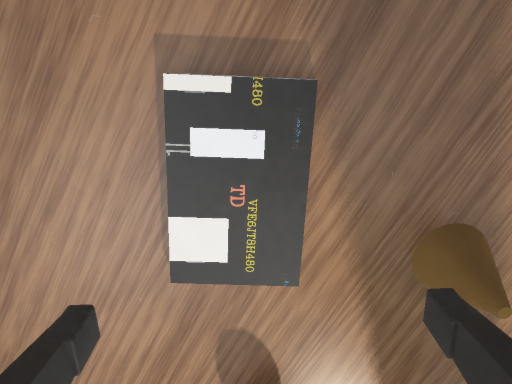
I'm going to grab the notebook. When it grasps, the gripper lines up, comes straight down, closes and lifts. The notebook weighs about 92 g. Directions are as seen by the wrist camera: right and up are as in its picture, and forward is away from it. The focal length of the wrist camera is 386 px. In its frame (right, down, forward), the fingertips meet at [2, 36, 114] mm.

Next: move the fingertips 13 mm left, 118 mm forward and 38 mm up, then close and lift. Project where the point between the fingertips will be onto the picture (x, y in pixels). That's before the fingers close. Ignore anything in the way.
[236, 187]

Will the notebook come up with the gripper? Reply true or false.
true
